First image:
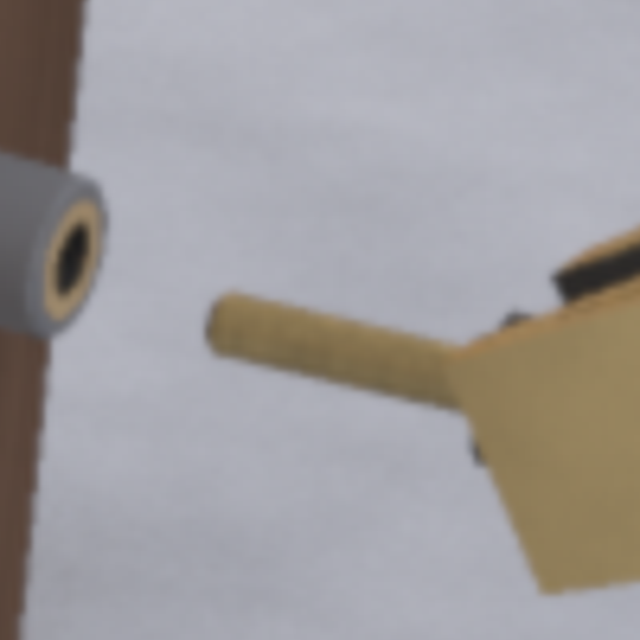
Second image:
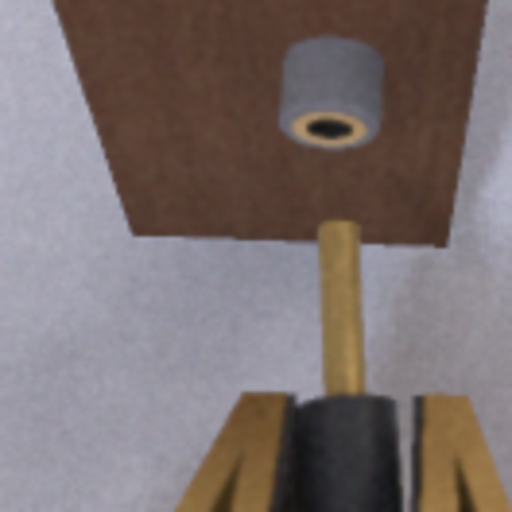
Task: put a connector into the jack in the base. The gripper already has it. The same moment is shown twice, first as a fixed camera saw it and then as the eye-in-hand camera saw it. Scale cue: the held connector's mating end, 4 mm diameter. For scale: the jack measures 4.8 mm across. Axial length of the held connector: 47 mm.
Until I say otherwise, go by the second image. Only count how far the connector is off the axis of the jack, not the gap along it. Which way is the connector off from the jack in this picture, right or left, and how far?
Right, 1.4 mm

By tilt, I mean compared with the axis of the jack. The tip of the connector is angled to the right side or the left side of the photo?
It is angled to the left side.

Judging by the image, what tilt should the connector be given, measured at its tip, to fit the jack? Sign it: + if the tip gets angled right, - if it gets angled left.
5.4°

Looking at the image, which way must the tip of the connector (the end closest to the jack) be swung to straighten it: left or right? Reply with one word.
right

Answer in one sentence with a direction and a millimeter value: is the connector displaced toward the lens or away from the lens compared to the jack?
It is displaced 1.9 mm away from the lens.

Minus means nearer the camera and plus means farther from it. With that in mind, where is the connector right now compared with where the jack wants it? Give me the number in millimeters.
+1.9 mm

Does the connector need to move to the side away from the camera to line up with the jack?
No
